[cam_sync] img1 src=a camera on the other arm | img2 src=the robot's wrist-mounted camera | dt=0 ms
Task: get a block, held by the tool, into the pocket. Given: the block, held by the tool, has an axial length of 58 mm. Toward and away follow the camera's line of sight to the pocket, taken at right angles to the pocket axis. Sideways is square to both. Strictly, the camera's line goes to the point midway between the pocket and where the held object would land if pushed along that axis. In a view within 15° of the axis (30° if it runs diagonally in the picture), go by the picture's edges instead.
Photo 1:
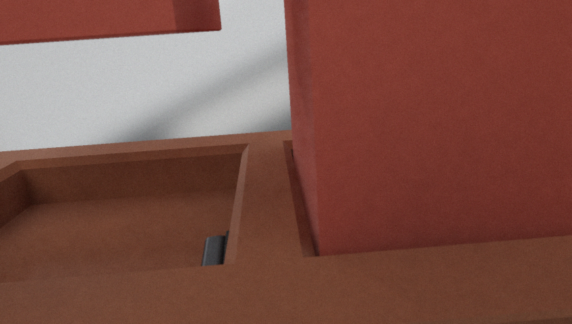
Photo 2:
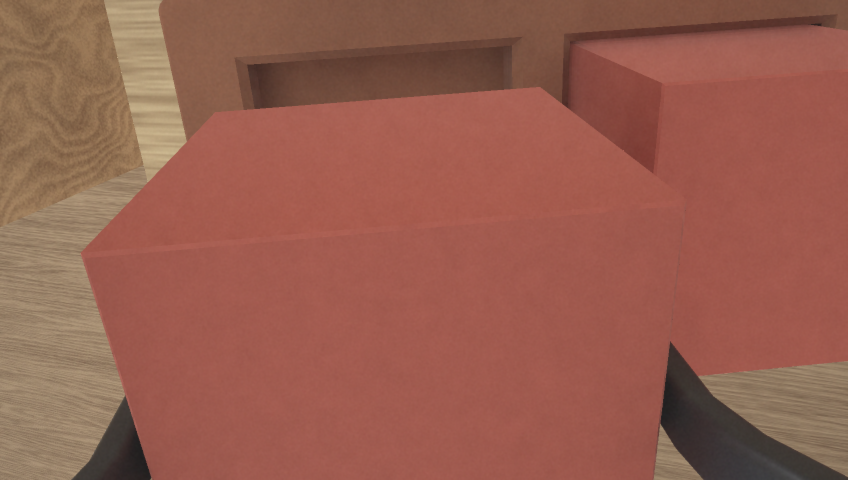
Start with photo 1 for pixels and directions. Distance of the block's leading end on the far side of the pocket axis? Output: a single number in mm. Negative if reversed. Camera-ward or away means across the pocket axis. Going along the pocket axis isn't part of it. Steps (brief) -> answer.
Photo 1: leading end at (42, 42), pocket at (88, 194)
Photo 2: leading end at (392, 245), pocket at (391, 183)
Let g be the gap along the axis, d the offset away from photo 1's camera, and s the offset to the right in photo 1
s ≈ -2.1 mm
In photo 1 it looks 27.7 mm out along the axis: 0.95 g + 0.31 d = 27.7
In photo 2 it looks 12.1 mm out along the axis: 0.33 g - 0.86 d - 0.38 s = 12.1
Solving: g = 29.7 mm, d = -1.7 mm
Answer: -1.7
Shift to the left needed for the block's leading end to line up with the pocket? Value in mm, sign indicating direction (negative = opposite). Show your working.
Leading end at (42, 42), pocket at (88, 194)
Gap along the axis ≈ 29.7 mm
Pushed straight in, it lands at (78, 200)
Its miss has a component of 11.5 px to the left
Scale that way ≈ 5.59 px/mm
Offset = 11.5 / 5.59 = 2.1 mm
Answer: -2.1
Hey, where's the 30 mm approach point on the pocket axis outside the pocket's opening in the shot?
(55, 40)
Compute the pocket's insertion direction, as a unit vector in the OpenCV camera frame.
[0.06, 0.95, 0.30]
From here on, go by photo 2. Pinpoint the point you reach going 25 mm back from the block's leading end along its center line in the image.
(398, 310)
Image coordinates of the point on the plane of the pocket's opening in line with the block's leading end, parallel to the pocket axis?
(388, 193)
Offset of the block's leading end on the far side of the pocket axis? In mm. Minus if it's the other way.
2.4
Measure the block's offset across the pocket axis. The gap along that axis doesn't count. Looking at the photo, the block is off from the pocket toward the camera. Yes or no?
No
